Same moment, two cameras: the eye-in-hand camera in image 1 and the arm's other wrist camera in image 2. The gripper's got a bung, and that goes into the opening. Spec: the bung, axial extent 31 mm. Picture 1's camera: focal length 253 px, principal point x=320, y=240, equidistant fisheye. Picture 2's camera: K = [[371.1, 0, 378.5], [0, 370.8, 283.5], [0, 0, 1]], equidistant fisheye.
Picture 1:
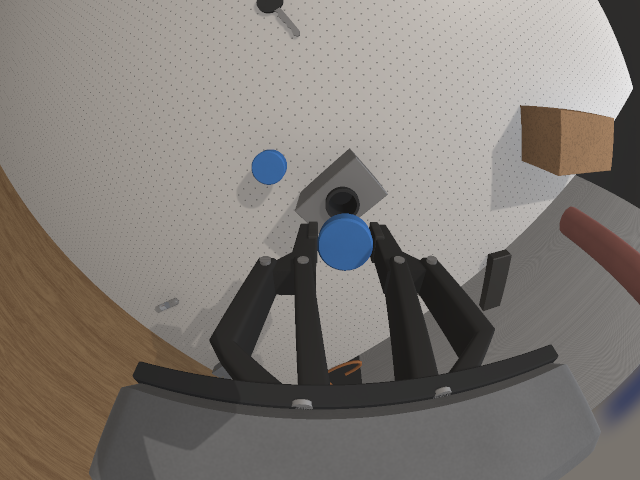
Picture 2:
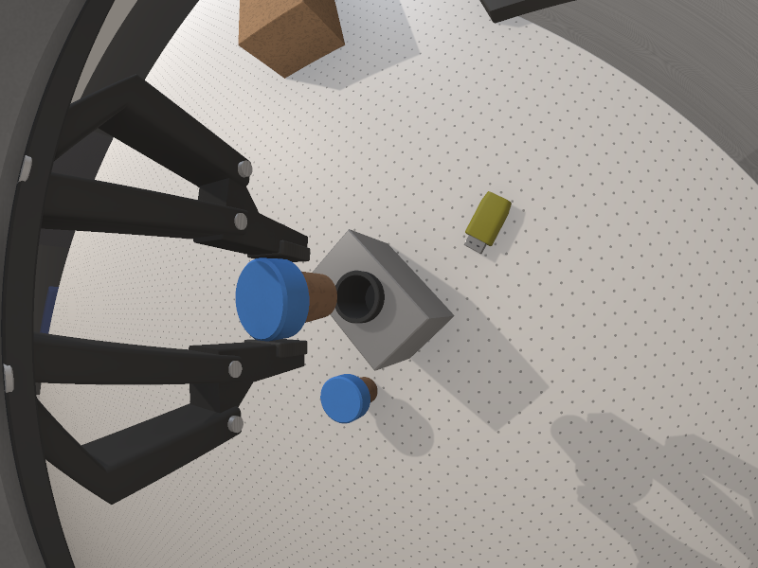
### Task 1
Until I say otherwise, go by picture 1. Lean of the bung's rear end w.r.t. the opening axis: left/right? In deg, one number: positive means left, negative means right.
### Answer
2.7
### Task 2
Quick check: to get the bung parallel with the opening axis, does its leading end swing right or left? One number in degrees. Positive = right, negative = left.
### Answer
-2.7
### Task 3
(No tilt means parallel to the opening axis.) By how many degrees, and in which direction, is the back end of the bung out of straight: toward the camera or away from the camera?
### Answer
8.6°, toward the camera
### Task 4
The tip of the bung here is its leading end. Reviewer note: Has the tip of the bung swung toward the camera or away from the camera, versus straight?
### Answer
The tip has swung 8.6° away from the camera.
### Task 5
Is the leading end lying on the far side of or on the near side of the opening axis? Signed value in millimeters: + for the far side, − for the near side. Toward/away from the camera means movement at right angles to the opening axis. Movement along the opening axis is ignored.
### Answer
2.0
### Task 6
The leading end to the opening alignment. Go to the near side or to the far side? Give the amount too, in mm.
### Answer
Near side, 2.0 mm
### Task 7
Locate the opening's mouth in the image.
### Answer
x=342, y=205
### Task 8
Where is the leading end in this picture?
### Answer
x=345, y=227
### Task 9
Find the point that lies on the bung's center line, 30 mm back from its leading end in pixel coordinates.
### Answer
x=344, y=245
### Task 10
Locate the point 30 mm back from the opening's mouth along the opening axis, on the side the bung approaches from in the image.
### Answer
x=345, y=223
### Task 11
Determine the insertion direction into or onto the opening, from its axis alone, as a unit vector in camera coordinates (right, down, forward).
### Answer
[0.02, -0.47, 0.88]
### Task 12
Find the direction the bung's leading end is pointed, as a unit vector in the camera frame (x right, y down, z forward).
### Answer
[0.09, -0.34, 0.93]
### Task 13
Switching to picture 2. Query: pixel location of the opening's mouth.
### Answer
x=355, y=296
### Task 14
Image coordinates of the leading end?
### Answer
x=320, y=295
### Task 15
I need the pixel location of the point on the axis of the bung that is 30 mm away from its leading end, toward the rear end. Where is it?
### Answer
x=258, y=300
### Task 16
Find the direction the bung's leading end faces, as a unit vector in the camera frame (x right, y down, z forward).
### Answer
[0.55, -0.02, 0.84]
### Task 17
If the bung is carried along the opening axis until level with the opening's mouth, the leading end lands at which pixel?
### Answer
x=359, y=297
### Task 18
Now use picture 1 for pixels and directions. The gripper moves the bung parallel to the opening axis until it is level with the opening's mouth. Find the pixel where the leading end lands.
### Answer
x=341, y=208
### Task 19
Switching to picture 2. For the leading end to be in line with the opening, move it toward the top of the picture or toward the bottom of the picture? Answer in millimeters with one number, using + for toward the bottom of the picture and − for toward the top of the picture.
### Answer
-0.3
